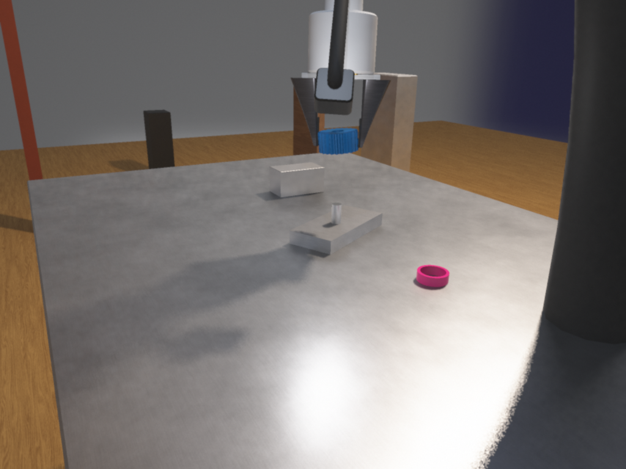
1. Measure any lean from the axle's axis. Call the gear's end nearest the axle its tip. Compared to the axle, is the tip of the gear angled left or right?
Right.
